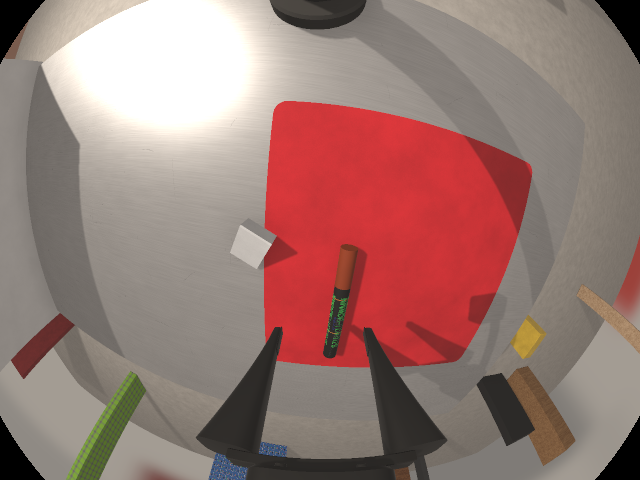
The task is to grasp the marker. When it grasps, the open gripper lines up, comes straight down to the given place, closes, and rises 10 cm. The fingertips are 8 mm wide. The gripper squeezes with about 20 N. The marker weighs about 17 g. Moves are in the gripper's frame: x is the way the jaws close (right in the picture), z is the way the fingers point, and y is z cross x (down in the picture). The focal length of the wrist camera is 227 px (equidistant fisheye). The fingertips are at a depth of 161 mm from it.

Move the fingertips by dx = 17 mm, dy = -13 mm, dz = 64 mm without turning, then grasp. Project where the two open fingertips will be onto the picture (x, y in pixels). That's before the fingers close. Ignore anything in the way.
(309, 275) and (371, 275)

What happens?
It's held firmly, and lifts cleanly.
